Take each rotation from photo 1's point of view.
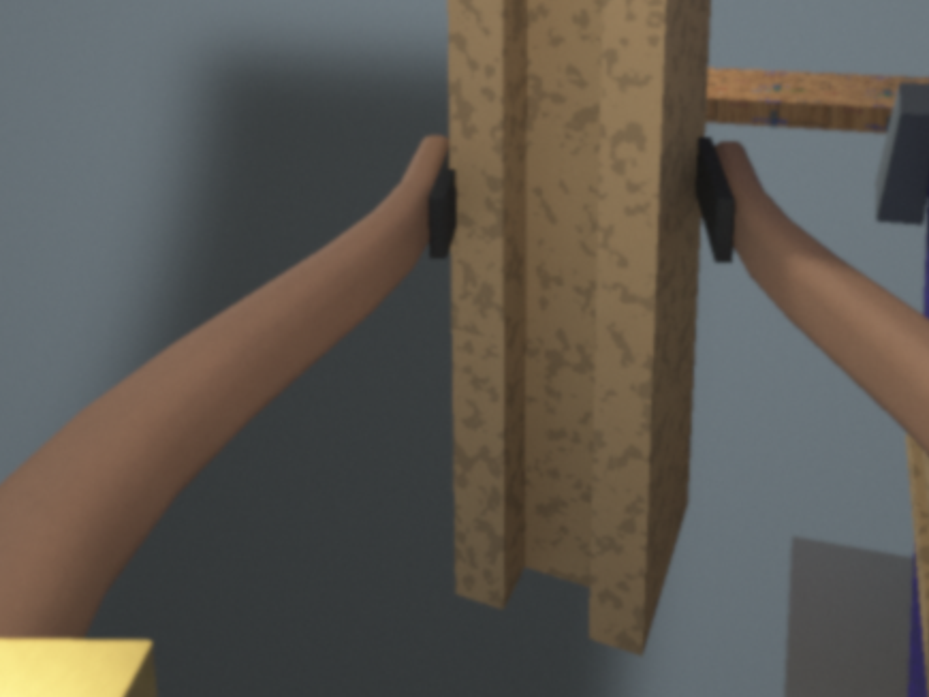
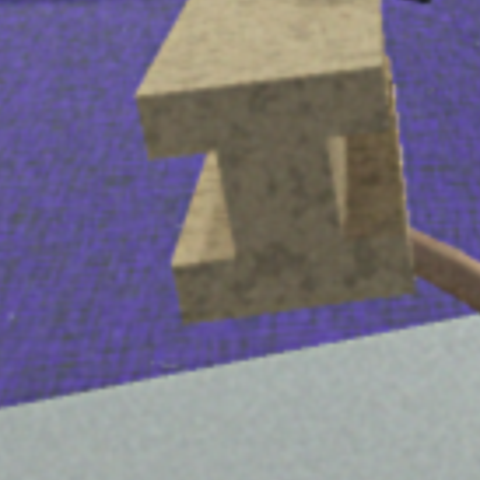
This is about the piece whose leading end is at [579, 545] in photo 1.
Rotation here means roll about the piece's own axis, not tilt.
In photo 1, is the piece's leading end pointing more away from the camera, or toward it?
Away

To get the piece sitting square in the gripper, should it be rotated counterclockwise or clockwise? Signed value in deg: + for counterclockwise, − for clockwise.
19
